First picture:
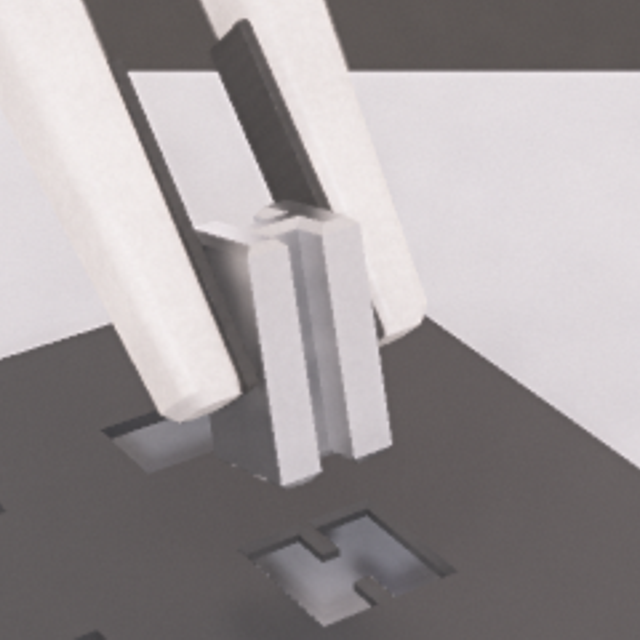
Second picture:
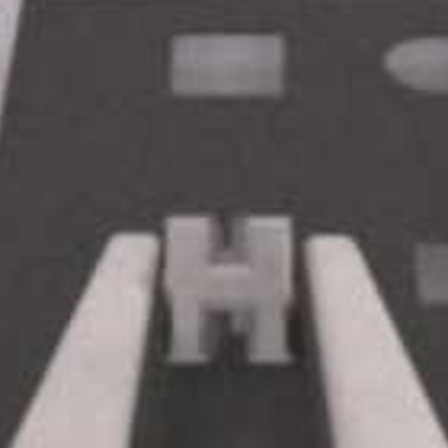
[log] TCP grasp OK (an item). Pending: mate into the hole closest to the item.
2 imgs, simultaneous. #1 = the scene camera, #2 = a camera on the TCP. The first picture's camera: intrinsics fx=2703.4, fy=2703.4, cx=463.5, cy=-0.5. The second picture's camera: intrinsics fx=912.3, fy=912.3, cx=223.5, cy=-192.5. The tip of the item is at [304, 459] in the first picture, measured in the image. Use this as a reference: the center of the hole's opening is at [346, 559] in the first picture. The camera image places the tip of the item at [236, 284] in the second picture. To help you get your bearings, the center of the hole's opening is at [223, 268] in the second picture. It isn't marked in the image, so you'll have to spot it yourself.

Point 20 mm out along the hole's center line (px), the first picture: [346, 405]
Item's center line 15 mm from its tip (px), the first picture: [285, 331]
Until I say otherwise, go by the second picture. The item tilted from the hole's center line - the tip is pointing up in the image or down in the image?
Up
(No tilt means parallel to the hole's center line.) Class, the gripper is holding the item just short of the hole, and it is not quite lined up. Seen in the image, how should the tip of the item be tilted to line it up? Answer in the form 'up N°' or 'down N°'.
down 14.4°
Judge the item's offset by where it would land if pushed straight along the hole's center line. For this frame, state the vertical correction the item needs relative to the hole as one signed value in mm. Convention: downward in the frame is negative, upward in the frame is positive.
+4.9 mm
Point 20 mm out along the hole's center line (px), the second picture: [217, 227]
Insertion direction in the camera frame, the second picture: [0.04, 0.66, 0.75]
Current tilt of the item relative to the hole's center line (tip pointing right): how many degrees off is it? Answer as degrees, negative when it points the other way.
0.5
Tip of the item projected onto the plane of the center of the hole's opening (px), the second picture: [239, 304]
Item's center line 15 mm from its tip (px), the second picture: [232, 285]
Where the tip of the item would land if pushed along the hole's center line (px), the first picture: [305, 545]
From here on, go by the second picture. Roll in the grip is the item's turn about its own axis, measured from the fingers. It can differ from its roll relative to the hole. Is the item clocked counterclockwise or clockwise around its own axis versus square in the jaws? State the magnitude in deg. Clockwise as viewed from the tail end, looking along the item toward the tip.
0.6 degrees counterclockwise
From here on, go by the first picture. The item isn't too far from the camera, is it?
Yes, it is.
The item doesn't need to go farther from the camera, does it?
No, it doesn't.
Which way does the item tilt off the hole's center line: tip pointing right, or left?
Right
